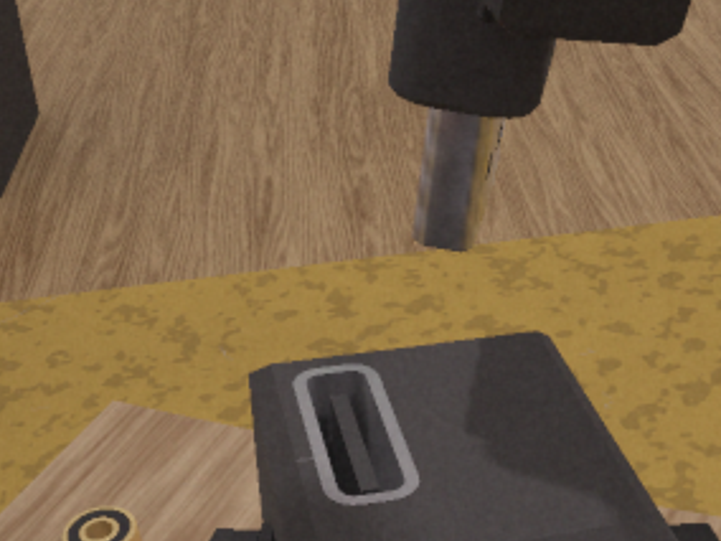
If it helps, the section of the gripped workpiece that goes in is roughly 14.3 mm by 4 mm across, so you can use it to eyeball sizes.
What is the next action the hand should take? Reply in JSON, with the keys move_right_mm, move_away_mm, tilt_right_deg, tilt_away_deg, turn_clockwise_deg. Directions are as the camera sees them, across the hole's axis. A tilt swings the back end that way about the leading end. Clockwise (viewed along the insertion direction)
{"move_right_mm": -7.1, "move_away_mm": -8.6, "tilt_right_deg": -7, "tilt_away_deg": -1, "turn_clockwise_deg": -22}

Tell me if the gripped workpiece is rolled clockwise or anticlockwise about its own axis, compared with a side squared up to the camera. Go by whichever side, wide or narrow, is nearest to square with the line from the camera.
clockwise

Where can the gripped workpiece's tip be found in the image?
[455, 208]

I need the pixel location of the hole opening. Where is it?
[352, 429]

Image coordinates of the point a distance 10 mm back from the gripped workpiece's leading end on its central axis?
[476, 67]

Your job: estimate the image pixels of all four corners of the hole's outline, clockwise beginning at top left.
[303, 377], [363, 369], [408, 489], [340, 499]

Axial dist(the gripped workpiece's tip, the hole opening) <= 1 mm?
no

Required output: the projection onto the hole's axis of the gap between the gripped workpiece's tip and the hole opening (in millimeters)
12 mm

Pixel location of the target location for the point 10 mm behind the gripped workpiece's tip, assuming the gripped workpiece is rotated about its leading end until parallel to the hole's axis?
[456, 67]

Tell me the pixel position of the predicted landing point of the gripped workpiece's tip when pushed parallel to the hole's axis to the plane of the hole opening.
[455, 360]
